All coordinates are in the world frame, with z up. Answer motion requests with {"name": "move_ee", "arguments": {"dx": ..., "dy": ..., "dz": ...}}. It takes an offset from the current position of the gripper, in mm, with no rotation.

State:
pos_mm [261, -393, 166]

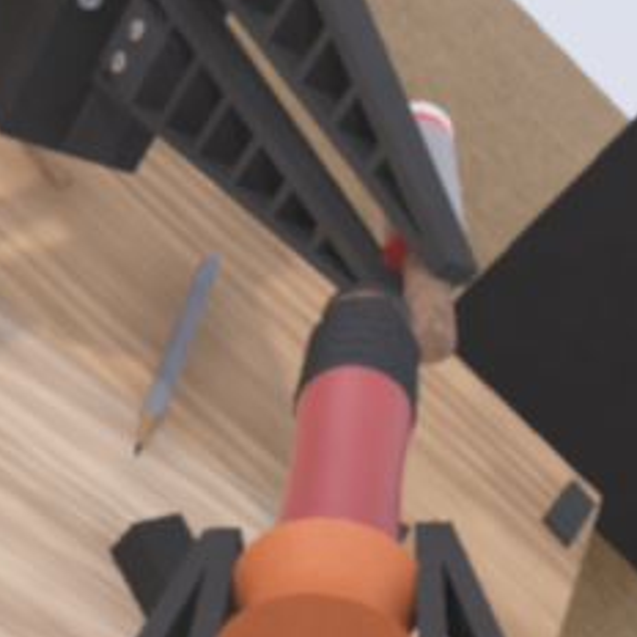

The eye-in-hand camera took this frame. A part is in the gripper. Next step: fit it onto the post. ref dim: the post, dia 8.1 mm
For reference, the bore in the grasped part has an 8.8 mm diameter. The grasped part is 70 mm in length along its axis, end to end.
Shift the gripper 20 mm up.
{"name": "move_ee", "arguments": {"dx": 0, "dy": 0, "dz": 20}}
